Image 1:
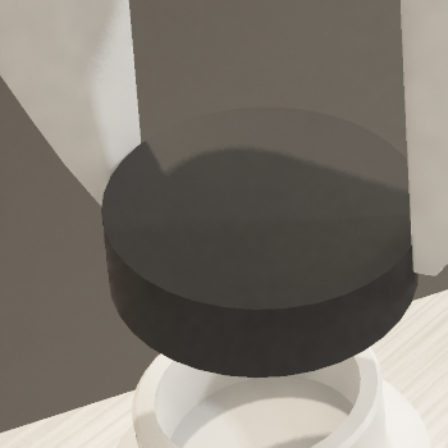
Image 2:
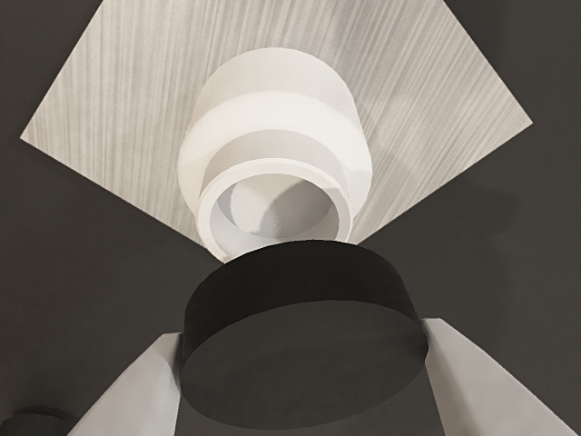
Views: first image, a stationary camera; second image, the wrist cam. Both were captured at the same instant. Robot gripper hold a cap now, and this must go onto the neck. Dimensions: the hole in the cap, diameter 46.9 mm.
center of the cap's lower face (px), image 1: (267, 265)
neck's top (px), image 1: (258, 387)
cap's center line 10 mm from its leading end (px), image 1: (267, 221)
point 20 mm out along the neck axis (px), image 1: (247, 305)
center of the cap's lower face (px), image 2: (297, 317)
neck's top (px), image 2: (274, 226)
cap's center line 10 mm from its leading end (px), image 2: (303, 355)
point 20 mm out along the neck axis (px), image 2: (273, 279)
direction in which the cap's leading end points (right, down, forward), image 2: [-0.13, -0.66, 0.74]
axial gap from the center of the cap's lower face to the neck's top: 31.1 mm
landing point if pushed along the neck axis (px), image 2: (293, 228)
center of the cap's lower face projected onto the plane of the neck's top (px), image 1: (283, 397)

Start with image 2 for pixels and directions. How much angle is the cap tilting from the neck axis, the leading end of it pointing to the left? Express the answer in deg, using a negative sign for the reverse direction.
6

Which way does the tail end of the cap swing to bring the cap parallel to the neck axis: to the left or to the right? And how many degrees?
left, 6 degrees

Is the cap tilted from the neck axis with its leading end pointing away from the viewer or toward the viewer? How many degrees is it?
toward, 1 degree

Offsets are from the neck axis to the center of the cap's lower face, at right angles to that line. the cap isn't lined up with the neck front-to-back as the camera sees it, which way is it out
back, away from the camera

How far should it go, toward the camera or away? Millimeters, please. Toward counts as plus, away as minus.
+0.8 mm

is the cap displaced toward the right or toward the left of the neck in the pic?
toward the right

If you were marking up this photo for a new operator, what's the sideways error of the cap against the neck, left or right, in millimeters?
Right, 5.6 mm
